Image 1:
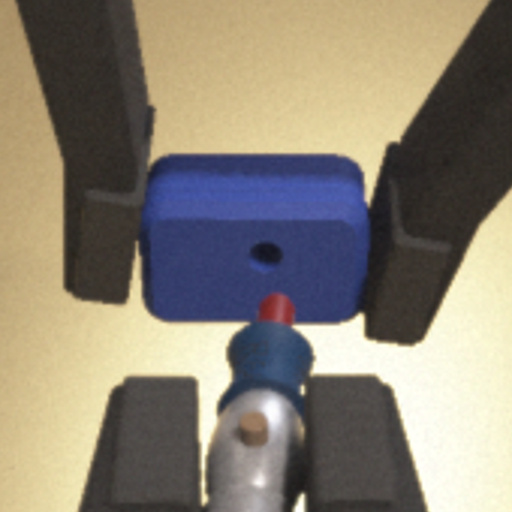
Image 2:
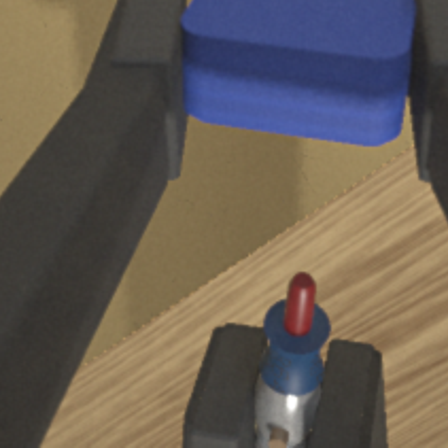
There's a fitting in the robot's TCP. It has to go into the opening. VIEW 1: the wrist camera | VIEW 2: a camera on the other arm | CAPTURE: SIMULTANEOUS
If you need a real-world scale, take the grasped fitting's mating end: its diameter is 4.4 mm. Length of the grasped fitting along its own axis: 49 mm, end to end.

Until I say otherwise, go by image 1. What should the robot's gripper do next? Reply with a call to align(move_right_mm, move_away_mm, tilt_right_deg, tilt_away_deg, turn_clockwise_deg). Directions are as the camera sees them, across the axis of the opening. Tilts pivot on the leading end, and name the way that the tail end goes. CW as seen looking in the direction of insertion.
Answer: align(-1.7, 8.7, 4, -4, 0)
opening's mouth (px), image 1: [265, 257]
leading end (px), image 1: [277, 303]
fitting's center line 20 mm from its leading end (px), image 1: [262, 413]
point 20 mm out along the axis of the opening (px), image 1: [262, 339]
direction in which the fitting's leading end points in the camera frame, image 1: [0.10, -0.58, 0.81]
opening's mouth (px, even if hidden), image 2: [306, 112]
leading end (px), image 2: [303, 280]
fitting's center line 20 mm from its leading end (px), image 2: [291, 366]
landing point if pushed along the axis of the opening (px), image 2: [309, 148]
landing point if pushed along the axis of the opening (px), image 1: [279, 204]
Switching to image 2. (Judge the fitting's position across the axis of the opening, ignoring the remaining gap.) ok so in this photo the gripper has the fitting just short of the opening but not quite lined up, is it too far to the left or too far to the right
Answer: too far to the right
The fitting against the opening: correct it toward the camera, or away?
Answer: away
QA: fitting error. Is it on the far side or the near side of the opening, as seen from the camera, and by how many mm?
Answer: Near side, 8.8 mm
